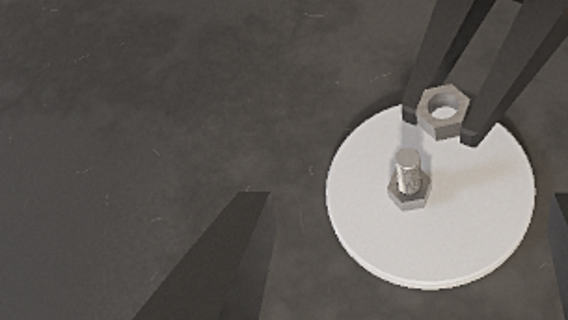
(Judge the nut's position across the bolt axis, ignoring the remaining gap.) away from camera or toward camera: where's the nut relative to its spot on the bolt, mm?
toward camera, 3 mm
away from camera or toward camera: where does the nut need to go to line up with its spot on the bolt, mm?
away from camera, 3 mm
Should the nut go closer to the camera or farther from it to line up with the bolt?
Farther
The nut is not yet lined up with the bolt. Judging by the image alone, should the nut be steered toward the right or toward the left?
Toward the left
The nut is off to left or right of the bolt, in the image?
Right
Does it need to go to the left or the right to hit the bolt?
left
